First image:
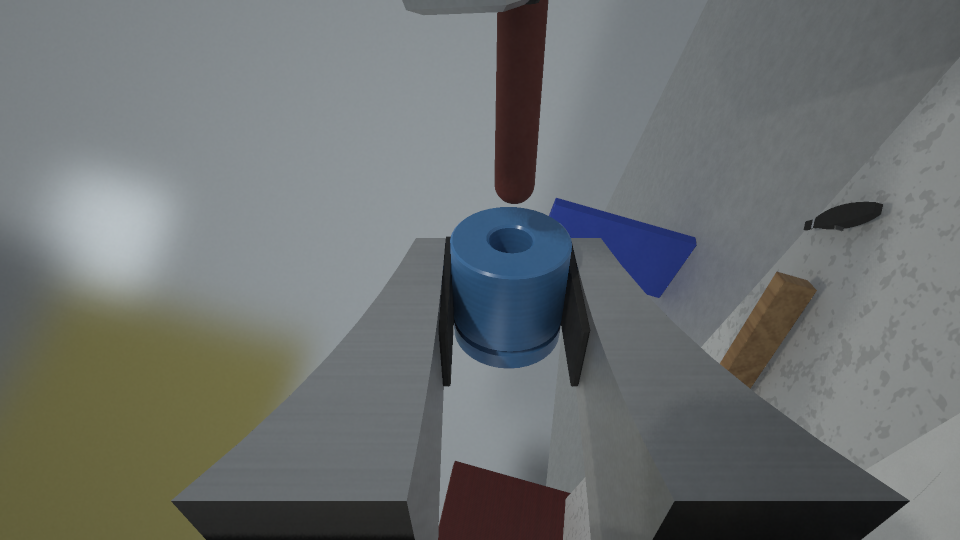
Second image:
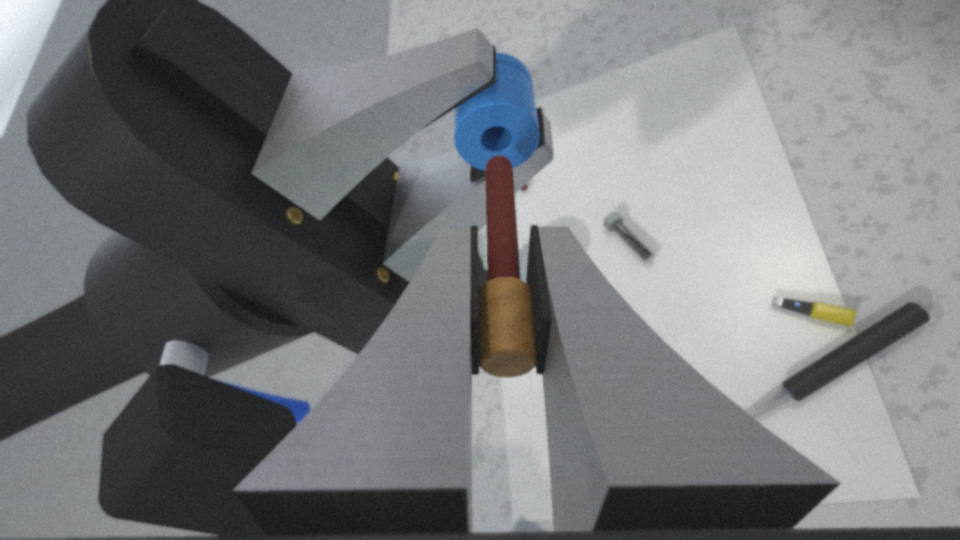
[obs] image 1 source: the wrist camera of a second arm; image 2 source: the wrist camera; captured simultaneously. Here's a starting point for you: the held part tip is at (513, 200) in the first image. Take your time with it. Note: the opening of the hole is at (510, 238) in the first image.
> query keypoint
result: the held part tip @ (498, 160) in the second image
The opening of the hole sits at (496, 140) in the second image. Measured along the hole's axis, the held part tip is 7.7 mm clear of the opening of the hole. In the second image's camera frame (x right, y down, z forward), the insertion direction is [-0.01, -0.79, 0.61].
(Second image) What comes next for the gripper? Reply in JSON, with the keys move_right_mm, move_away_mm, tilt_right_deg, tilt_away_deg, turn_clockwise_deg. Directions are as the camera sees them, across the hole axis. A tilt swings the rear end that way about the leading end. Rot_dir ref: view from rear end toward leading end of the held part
{"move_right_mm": -0.2, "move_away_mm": -0.1, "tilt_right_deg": 0, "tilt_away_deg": 0, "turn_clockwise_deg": 0}
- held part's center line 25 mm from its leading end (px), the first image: (520, 44)
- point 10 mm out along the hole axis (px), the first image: (513, 189)
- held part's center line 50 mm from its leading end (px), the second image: (506, 339)
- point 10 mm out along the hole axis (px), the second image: (498, 166)
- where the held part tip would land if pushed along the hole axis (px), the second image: (497, 140)
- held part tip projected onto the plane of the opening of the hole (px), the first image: (511, 237)
